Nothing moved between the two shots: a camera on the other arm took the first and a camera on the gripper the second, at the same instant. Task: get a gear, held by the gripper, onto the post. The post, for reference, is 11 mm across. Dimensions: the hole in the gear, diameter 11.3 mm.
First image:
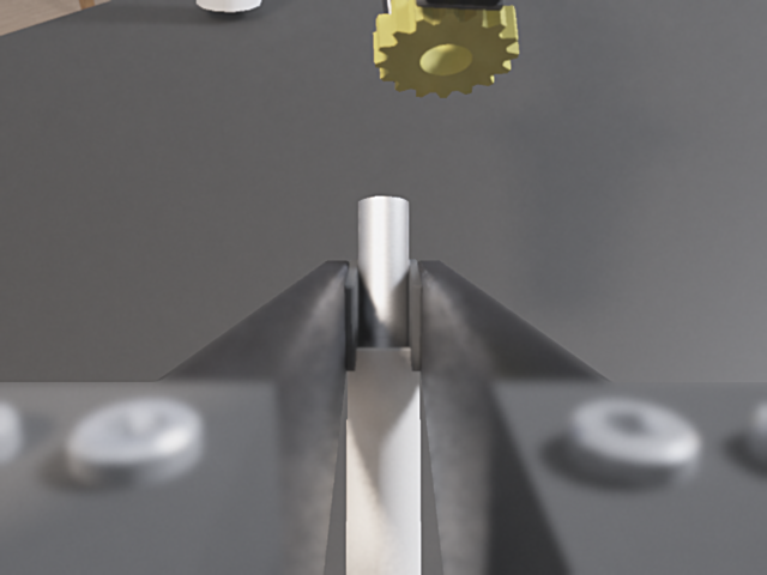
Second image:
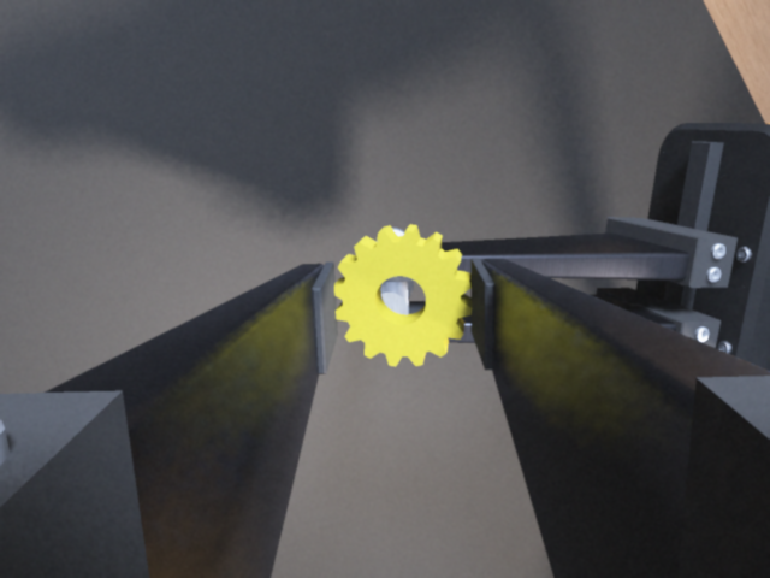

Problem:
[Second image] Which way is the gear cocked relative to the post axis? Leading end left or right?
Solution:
right

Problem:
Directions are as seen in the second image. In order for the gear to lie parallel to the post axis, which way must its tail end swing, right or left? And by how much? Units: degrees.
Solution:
8° right

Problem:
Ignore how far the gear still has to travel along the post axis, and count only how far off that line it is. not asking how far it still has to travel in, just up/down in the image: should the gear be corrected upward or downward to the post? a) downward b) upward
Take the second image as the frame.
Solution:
a

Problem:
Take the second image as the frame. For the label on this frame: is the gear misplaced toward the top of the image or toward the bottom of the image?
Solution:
Top

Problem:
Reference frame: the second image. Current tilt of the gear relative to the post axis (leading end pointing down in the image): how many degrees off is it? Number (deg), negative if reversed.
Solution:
-2

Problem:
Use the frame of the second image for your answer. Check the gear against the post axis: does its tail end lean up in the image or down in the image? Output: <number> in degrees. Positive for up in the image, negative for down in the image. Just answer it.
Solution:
-2

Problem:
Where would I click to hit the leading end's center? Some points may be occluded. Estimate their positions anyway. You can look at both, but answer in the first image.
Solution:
(446, 60)

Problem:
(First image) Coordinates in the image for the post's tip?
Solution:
(383, 203)

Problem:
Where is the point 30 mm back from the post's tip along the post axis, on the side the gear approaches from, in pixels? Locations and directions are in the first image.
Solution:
(383, 71)

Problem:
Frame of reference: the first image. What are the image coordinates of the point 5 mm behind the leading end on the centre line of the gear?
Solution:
(444, 40)

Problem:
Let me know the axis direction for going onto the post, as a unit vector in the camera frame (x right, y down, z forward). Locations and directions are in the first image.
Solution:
[0.00, 0.99, -0.10]

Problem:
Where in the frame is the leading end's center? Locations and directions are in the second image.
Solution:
(405, 291)

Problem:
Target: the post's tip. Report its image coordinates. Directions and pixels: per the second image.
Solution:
(389, 311)

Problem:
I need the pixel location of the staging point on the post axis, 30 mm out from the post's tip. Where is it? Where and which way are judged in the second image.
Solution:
(387, 345)

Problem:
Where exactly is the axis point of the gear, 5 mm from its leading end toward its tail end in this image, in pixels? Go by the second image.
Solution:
(402, 297)

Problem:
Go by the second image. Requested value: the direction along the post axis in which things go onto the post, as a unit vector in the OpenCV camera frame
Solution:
[0.02, -0.24, 0.97]

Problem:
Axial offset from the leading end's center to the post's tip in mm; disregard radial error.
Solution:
31 mm

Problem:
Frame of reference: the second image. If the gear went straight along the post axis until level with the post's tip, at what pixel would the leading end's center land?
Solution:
(403, 264)

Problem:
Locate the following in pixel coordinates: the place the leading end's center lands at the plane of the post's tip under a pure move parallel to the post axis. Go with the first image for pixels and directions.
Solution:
(447, 199)
